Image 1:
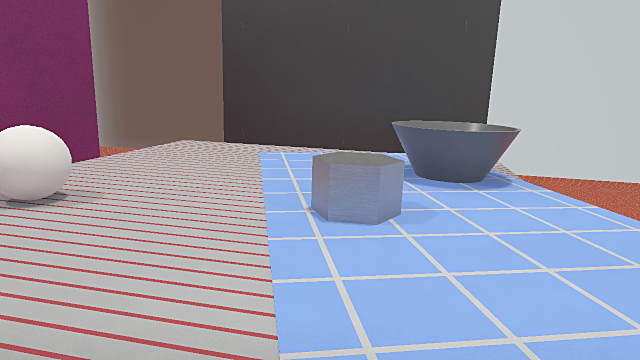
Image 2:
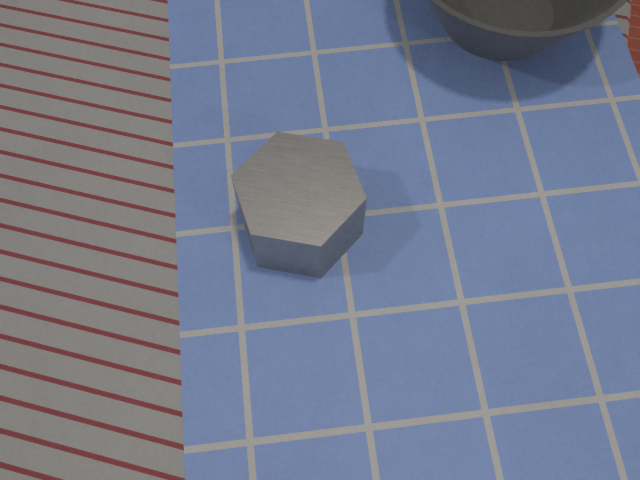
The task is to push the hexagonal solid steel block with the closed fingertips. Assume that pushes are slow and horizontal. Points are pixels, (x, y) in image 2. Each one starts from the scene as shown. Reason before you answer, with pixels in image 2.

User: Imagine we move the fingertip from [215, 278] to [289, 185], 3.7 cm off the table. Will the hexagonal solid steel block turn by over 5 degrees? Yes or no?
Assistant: Center of mass: [299, 205]
Looking along the push, its line passes 0.6 cm left of the center of mass.
Pushing on the left turns it clockwise.
Answer: Yes

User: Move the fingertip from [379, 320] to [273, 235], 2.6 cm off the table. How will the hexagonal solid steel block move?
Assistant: Center of mass: [299, 205]
Looking along the push, its line passes 2.3 cm left of the center of mass.
Pushing on the left turns it clockwise.
Answer: It slides, and turns clockwise by about 35° (seen from above).

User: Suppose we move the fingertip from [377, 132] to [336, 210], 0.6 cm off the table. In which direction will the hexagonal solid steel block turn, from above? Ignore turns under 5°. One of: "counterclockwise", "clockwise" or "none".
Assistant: Center of mass: [299, 205]
Looking along the push, its line passes 1.5 cm left of the center of mass.
Pushing on the left turns it clockwise.
Answer: clockwise
